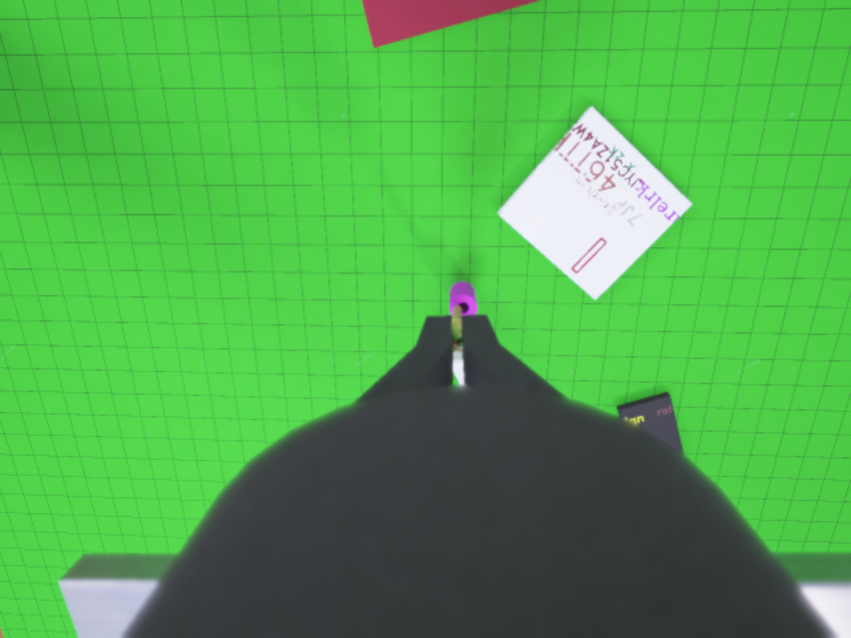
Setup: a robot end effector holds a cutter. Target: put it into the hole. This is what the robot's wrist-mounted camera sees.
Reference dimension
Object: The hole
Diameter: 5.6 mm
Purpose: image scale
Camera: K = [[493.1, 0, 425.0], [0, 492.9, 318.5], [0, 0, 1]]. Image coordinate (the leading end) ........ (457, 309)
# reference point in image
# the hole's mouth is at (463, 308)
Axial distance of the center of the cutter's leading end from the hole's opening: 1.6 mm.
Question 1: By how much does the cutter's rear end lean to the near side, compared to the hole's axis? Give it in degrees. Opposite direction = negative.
6
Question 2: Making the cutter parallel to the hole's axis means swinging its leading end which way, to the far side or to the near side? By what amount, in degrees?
near side, 6°
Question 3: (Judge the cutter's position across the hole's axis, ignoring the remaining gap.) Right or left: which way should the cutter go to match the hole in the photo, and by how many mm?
Right, 2.8 mm
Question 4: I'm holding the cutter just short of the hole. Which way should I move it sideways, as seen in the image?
Right.
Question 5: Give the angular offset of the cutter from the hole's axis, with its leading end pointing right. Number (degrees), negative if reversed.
0
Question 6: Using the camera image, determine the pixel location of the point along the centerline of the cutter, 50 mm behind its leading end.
(457, 338)
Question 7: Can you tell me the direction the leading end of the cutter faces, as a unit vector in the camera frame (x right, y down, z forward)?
[0.06, -0.23, 0.97]
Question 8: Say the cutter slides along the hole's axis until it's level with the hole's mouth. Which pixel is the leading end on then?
(457, 308)
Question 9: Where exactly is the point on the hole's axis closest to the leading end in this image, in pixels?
(463, 309)
